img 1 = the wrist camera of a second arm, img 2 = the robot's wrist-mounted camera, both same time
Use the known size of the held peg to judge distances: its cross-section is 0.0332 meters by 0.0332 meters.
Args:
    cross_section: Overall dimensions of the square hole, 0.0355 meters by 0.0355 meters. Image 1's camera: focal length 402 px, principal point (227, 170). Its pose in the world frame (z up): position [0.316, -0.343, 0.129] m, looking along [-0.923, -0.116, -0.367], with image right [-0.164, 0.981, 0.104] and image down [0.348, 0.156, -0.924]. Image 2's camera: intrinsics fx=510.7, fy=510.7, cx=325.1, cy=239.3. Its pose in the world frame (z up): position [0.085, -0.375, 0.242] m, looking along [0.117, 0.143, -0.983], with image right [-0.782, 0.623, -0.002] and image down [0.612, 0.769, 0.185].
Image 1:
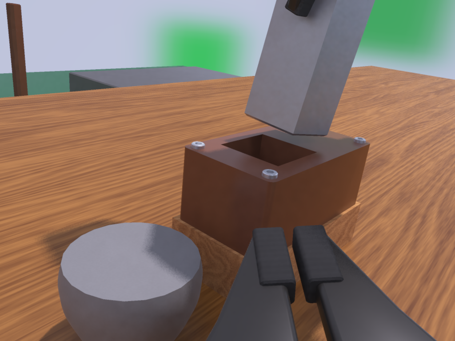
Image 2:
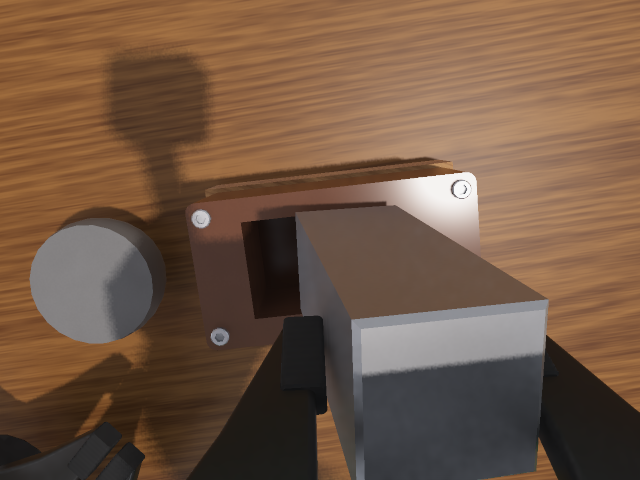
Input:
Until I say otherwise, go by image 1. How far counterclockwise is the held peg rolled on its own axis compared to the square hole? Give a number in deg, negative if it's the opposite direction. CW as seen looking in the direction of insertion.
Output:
-4

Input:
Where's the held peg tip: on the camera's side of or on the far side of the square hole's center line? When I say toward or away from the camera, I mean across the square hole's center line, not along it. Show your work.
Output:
Image 1: tip at (285, 126), square hole at (269, 148)
Image 2: tip at (346, 256), square hole at (297, 266)
Let g be the gap along the axis, d the offset away from image 1's camera, and s the offset to the right in image 1
s ≈ 6.5 mm
In image 1 it looks 13.1 mm out along the axis: 0.95 g + 0.3 d - 0.01 s = 13.1
In image 2 it looks -6.9 mm out along the axis: 0.24 g - 0.77 d + 0.59 s = -6.9
Solving: g = 8.6 mm, d = 16.6 mm
Answer: Far side

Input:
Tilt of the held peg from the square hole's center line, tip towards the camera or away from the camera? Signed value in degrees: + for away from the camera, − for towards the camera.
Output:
-5

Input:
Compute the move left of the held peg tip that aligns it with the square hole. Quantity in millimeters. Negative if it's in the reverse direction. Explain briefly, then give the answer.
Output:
Tip at (285, 126), square hole at (269, 148)
Gap along the axis ≈ 8.5 mm
Pushed straight in, it lands at (283, 141)
Its miss has a component of 12.4 px right
Scale that way ≈ 1.9 px/mm
Offset = 12.4 / 1.9 = 6.5 mm
Answer: 6.5

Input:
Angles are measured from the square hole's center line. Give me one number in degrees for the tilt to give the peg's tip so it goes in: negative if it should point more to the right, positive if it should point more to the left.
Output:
-8°

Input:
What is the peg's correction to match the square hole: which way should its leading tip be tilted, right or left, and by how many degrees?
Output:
Right, 8 degrees

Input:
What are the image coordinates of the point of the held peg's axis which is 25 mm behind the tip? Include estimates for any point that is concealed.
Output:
(300, 80)

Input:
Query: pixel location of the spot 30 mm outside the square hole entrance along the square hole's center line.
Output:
(278, 89)

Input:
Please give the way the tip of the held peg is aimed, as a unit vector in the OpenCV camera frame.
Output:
[-0.26, 0.92, 0.30]

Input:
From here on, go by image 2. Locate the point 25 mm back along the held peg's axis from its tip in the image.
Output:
(363, 280)

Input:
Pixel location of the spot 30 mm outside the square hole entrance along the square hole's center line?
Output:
(291, 289)

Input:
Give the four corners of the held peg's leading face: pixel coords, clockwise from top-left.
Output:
(298, 214), (390, 208), (391, 295), (303, 303)

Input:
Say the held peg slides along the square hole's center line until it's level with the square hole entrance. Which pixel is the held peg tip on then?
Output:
(345, 251)
